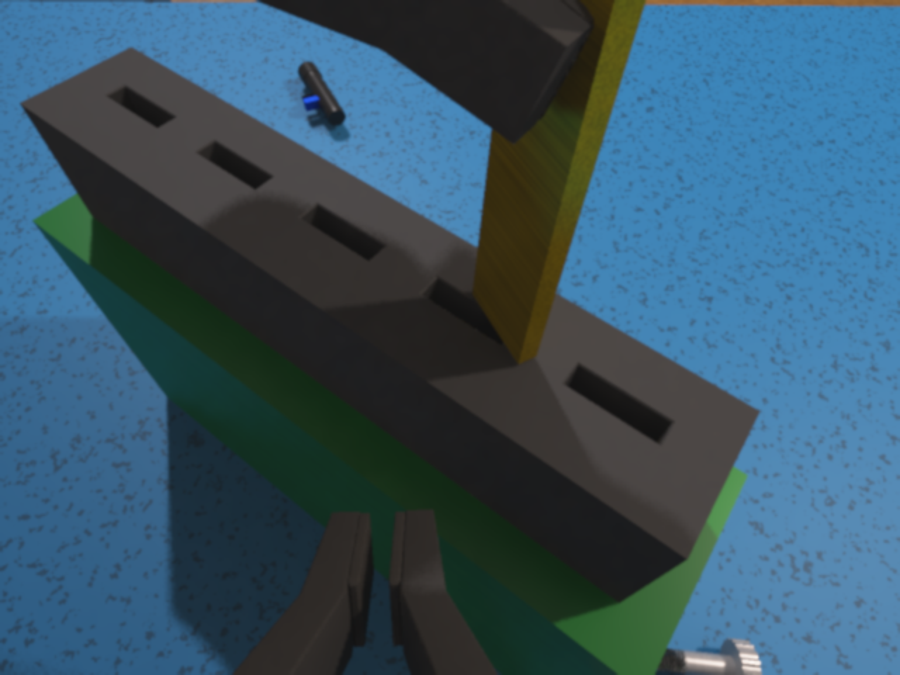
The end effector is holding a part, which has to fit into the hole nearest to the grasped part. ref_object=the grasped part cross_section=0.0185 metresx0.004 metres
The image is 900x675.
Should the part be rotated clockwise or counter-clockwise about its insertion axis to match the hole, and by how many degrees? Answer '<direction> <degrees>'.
counter-clockwise 26
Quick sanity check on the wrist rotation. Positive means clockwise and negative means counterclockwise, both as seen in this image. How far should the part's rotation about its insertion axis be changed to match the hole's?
-26°
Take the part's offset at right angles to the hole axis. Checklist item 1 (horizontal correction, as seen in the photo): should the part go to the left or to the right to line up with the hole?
Left
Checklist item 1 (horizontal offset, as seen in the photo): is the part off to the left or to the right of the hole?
Right
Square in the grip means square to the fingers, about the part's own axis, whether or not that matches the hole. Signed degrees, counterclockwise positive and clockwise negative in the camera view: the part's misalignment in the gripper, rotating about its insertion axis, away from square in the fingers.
-26°
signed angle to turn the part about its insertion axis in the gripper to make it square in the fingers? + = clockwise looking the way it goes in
-26°
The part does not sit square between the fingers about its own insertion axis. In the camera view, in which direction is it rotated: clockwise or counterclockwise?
Clockwise
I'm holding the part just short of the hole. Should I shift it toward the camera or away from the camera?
I should shift it away from the camera.
